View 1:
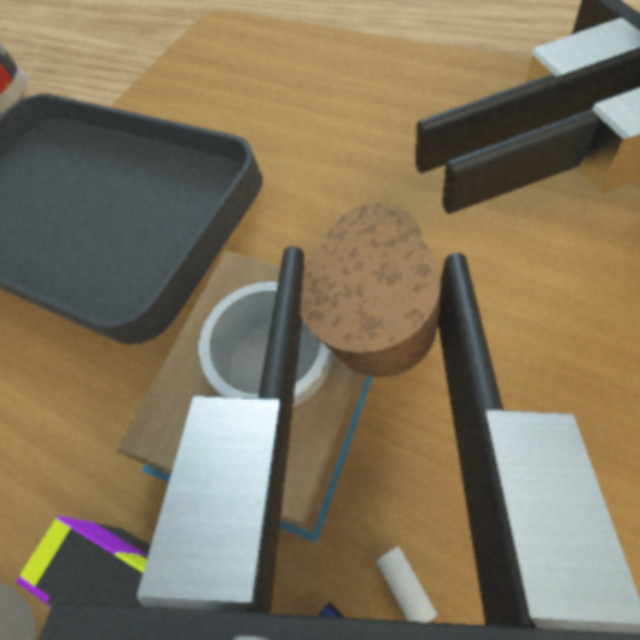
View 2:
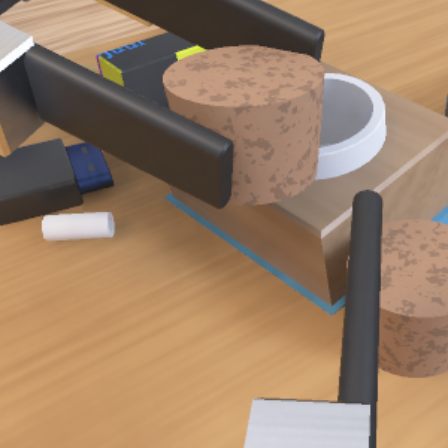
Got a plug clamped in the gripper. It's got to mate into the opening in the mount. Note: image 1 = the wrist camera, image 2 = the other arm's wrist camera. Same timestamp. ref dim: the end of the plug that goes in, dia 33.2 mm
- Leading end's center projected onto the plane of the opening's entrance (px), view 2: [257, 190]
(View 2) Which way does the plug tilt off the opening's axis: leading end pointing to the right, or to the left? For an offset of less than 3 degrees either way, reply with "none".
Left
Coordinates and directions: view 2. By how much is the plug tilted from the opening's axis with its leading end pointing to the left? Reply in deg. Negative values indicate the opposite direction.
+6
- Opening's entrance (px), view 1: [264, 339]
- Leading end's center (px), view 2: [253, 171]
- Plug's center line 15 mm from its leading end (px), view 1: [373, 302]
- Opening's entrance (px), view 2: [313, 111]
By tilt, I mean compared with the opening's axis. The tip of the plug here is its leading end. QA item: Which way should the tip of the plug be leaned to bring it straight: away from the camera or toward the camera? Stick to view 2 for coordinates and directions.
The tip should be leaned 9° away from the camera.
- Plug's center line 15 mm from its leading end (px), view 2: [248, 113]
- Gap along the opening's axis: 6 mm
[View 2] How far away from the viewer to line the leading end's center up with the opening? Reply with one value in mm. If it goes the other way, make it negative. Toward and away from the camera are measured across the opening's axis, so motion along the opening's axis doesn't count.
+30
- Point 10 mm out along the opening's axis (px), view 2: [309, 80]
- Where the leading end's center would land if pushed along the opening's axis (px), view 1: [381, 334]
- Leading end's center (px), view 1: [382, 325]
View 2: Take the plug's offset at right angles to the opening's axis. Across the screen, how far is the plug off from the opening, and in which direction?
18 mm to the left
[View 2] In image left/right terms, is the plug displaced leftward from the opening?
Yes
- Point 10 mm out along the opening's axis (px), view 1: [258, 325]
